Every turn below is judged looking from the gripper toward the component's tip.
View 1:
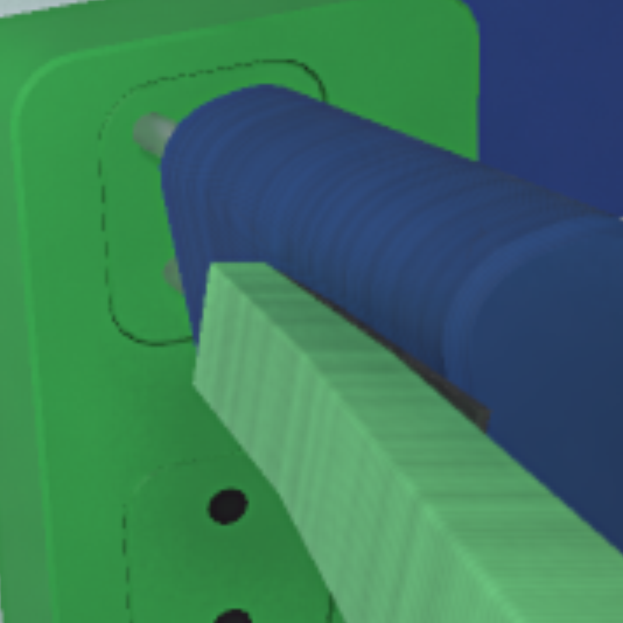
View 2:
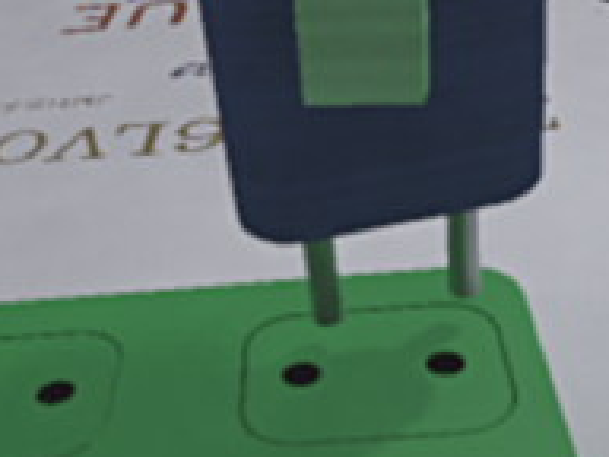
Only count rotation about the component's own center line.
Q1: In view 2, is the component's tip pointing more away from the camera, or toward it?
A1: Away
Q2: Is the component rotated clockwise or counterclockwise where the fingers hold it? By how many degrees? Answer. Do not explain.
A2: 19 degrees counterclockwise
